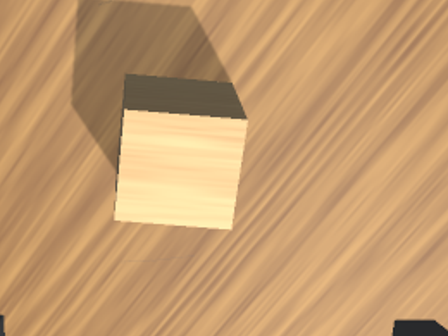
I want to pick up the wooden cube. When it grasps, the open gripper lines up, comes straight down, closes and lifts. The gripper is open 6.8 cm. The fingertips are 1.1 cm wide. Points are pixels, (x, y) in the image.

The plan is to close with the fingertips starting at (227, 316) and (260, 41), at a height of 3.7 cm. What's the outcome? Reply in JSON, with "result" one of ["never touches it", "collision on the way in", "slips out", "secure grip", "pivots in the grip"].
{"result": "never touches it"}
